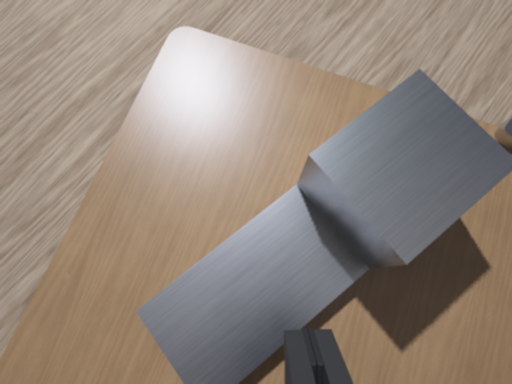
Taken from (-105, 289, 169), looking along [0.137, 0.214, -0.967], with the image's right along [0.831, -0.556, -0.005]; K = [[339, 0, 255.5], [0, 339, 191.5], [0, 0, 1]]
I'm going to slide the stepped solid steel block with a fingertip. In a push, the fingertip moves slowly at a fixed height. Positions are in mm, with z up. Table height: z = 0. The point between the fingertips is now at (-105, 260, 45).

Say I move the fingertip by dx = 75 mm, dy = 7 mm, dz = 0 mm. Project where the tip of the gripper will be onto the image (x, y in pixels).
(460, 214)

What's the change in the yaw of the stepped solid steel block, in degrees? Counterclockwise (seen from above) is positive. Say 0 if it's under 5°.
29

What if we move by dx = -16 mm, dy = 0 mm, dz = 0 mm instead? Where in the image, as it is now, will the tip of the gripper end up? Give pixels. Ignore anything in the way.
(267, 383)

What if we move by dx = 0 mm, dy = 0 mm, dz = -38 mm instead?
(295, 336)

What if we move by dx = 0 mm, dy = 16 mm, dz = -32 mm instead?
(275, 305)
